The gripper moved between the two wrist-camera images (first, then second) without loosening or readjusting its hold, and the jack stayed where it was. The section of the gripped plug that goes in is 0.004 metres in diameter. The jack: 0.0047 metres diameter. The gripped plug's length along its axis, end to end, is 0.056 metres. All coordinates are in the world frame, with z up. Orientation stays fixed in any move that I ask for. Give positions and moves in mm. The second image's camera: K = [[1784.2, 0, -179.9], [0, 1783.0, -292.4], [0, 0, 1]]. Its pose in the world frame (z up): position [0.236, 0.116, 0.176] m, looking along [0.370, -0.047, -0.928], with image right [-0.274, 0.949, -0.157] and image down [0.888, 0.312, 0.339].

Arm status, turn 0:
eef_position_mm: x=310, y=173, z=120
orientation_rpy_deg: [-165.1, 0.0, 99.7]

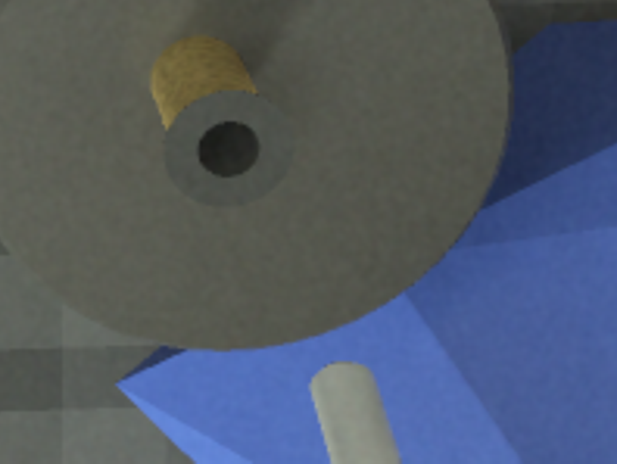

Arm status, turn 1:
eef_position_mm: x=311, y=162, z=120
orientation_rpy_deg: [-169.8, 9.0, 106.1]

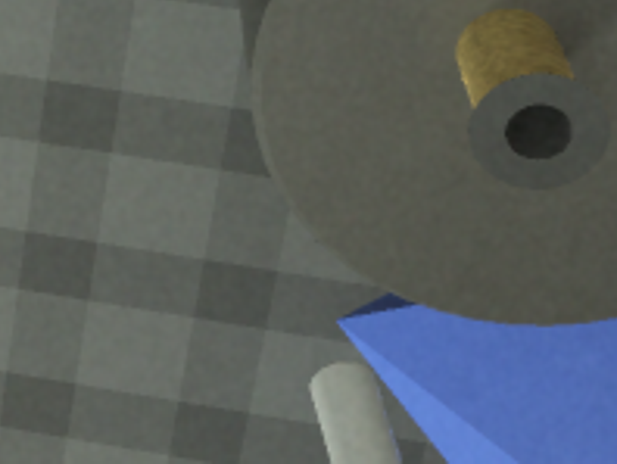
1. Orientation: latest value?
[-169.8, 9.0, 106.1]
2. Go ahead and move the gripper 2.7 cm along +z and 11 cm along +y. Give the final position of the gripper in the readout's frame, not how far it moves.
x=311, y=272, z=147
